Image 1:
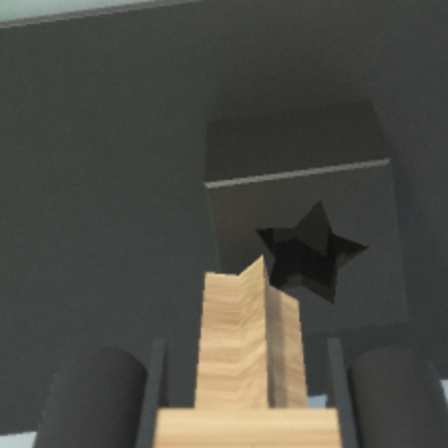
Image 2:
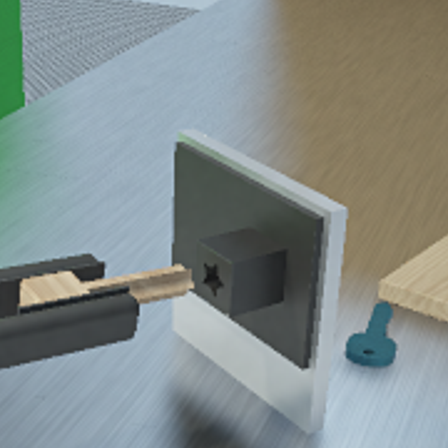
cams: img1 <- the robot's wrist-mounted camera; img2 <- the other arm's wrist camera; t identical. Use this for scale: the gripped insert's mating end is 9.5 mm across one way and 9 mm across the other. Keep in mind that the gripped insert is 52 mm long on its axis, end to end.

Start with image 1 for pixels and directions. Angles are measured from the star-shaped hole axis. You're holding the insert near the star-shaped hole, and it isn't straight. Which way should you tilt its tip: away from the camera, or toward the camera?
toward
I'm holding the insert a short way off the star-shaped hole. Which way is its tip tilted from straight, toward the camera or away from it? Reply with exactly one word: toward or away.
away
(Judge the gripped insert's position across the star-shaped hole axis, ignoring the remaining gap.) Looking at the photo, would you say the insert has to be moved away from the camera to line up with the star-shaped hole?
No
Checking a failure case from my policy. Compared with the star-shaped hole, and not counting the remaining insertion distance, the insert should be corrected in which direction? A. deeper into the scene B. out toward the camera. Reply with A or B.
B
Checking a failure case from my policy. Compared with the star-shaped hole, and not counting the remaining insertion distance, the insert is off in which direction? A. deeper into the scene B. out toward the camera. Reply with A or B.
A
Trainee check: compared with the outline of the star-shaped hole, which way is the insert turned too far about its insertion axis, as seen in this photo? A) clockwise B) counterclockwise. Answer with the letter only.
A
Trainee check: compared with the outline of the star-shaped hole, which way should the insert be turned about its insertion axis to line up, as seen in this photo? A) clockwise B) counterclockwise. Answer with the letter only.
B
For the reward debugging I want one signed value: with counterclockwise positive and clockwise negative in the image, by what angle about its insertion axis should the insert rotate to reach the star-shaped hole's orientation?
8°
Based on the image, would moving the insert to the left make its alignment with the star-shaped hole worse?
Yes
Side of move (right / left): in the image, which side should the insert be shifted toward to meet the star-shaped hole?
Right
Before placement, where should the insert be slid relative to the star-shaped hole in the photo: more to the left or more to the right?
It should be slid more to the right.
